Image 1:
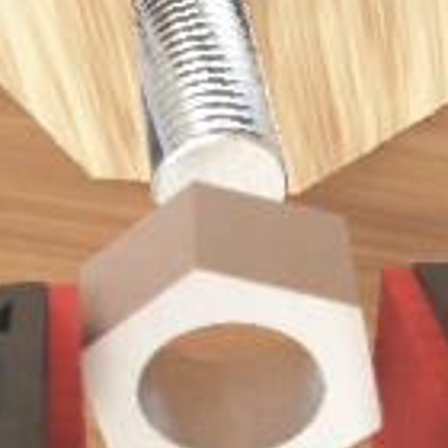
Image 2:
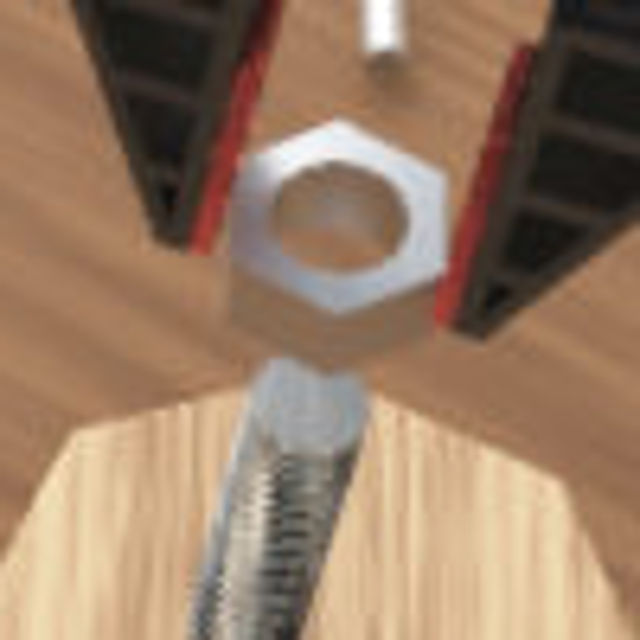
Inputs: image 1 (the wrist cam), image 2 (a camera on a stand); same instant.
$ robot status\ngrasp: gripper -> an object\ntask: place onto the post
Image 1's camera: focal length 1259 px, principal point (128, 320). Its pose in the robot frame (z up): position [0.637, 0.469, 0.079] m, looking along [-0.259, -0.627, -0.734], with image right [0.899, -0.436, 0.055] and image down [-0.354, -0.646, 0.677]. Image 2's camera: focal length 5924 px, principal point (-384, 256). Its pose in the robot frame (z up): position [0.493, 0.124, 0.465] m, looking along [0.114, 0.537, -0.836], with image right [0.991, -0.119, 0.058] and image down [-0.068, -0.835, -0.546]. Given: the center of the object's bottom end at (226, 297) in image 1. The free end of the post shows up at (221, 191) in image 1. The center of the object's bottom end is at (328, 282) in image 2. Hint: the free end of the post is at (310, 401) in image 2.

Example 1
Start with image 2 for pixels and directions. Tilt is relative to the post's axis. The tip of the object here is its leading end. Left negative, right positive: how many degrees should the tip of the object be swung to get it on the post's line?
-5°

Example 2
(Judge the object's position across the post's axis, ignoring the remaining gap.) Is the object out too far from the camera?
Yes
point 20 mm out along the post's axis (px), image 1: (251, 355)
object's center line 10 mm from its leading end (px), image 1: (230, 391)
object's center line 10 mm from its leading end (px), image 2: (338, 218)
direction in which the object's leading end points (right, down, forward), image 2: [0.01, 0.59, 0.81]
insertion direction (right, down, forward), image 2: [-0.06, 0.55, 0.84]
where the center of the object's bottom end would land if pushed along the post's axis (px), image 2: (301, 375)
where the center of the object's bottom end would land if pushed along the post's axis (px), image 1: (204, 168)
